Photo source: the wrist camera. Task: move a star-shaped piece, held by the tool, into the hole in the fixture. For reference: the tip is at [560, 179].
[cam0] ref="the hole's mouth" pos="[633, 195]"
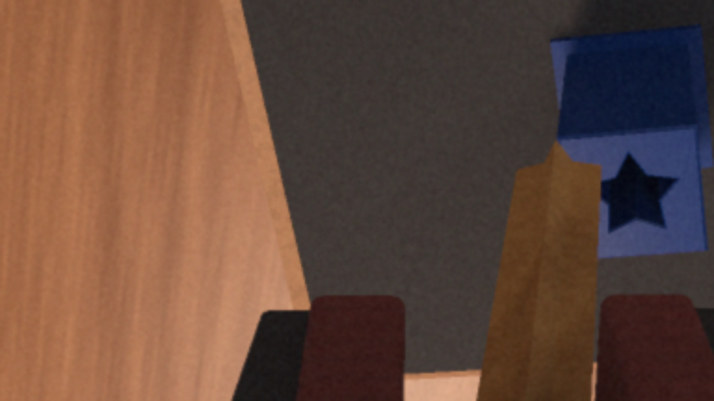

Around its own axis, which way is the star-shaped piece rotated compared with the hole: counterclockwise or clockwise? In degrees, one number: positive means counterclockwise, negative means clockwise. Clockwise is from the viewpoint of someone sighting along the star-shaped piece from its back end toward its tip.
-2
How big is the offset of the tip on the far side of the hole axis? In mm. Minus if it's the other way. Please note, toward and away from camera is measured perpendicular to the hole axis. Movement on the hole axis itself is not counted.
-8
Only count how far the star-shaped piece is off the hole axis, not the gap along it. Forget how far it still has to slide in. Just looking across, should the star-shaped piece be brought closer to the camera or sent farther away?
farther away
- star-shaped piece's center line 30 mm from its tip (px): [543, 335]
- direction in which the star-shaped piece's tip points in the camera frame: [0.10, -0.40, 0.91]
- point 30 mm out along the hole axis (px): [634, 339]
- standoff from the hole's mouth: 11 mm
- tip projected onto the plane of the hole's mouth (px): [565, 135]
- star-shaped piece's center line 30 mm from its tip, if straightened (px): [543, 335]
